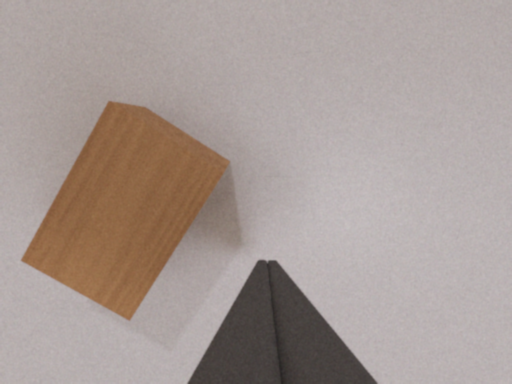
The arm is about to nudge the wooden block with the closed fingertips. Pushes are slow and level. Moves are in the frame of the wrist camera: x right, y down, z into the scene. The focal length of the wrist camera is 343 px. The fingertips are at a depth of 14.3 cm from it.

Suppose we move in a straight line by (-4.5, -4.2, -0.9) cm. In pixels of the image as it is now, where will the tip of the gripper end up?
(152, 175)

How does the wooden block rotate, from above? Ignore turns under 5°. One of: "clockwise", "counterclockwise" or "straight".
counterclockwise
